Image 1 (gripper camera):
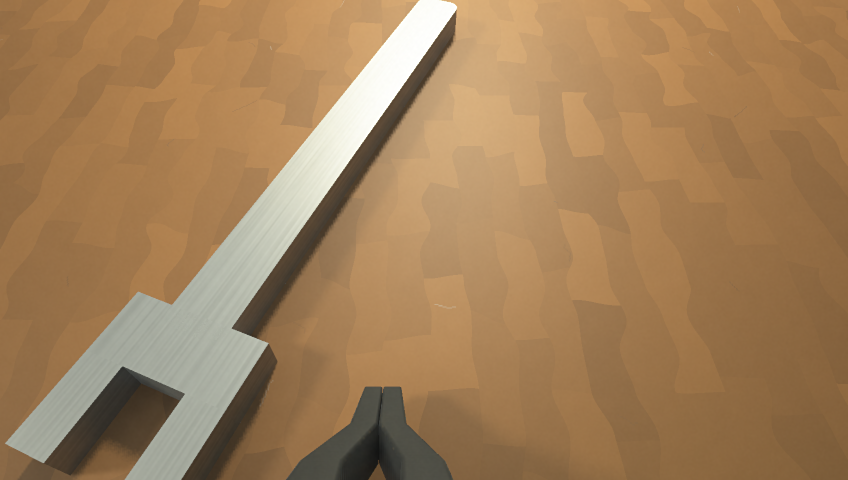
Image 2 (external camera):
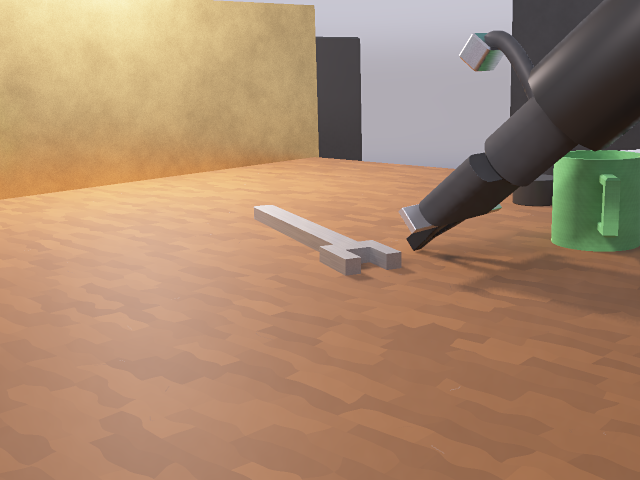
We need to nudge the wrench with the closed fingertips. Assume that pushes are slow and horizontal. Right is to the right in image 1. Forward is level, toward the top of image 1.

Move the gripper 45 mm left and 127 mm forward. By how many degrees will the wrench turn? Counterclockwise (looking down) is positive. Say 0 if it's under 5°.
0
